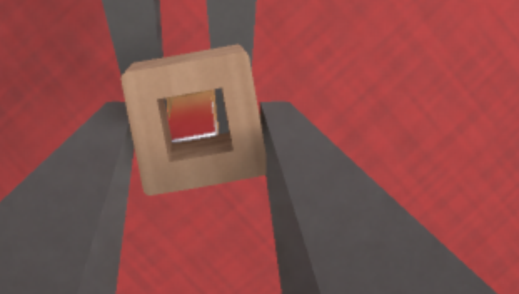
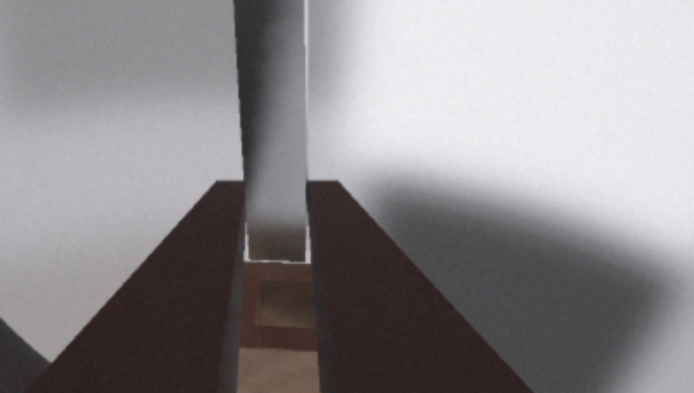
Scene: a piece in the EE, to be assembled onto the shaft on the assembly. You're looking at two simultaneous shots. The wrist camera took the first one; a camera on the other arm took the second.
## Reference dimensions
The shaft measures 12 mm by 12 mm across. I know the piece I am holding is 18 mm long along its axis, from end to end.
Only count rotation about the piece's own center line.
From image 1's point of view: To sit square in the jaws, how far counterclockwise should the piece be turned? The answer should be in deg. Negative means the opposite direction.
-10
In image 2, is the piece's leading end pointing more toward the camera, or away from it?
Toward
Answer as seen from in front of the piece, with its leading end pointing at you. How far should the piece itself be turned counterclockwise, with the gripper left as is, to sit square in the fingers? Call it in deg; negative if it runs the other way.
10
